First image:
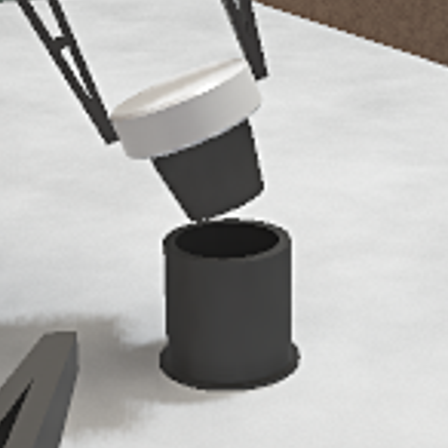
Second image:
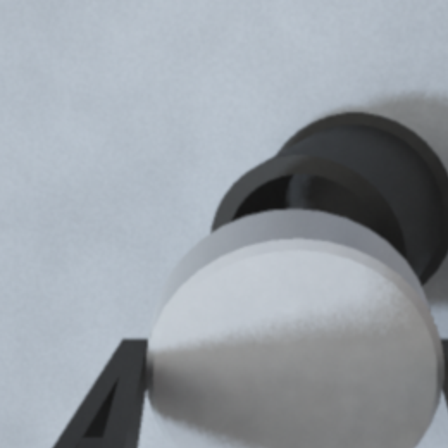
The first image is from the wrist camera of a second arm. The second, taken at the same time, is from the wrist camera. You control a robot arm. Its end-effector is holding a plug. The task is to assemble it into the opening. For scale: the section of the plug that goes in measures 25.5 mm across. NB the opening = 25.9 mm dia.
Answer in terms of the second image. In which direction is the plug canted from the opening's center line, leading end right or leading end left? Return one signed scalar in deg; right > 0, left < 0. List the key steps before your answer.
Leading end at [285, 274]
30 mm back along its center line: [294, 376]
If it were straight, that would be at [208, 342]
The difference has a component of 80.8 px right
At about 7.93 px/mm, that's 80.8 / 7.93 = 10.2 mm
Its rear end leans asin(10.2 / 30) = 20° that way, so its leading end points left
Answer: -20
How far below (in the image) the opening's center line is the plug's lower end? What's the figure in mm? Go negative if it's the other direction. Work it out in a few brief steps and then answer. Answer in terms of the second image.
Leading end at [285, 274], opening at [305, 256]
Gap along the axis ≈ 9.7 mm
Pushed straight in, it lands at [305, 257]
Its miss has a component of 0.4 px down in the image
Scale that way ≈ 6.26 px/mm
Offset = 0.4 / 6.26 = 0.1 mm
Answer: 0.1
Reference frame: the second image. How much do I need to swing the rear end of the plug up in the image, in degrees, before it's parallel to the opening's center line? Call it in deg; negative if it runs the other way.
7
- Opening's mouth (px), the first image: [227, 239]
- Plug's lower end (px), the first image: [226, 202]
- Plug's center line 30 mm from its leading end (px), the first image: [179, 90]
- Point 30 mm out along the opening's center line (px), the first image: [224, 122]
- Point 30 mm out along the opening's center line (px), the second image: [237, 317]
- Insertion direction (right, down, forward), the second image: [0.36, -0.22, 0.91]
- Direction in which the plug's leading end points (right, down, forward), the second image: [0.02, -0.35, 0.94]
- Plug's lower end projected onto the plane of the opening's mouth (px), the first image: [226, 239]
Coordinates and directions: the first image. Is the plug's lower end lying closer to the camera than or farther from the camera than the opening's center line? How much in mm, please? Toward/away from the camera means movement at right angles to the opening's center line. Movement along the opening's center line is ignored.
Farther, 0.1 mm
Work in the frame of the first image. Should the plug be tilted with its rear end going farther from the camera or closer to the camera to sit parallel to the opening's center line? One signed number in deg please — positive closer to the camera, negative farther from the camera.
4
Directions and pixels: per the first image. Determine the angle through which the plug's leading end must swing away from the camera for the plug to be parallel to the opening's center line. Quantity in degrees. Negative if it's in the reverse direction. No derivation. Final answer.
4
